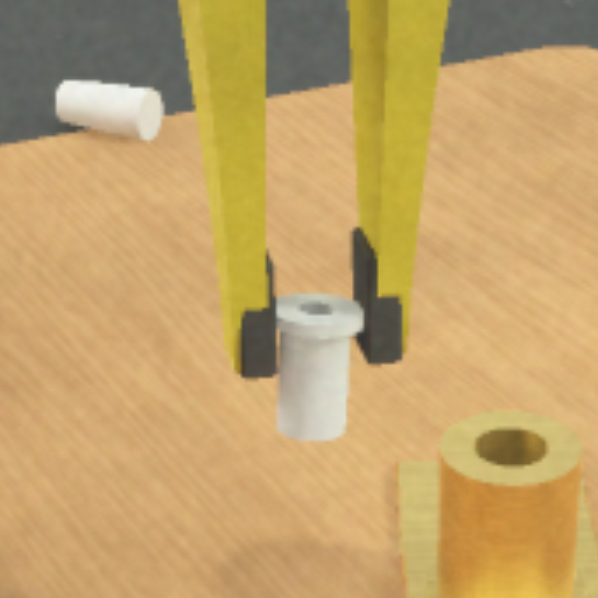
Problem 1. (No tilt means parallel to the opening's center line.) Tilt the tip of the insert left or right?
Right
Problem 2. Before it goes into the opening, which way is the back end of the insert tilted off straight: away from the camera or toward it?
The back end is tilted 7° away from the camera.
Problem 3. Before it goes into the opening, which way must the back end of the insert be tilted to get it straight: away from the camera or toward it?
The back end must be tilted 7° toward the camera.
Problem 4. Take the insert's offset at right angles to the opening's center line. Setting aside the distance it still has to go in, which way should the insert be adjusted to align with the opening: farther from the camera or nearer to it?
Farther
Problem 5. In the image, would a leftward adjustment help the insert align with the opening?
No
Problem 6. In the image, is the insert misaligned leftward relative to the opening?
Yes
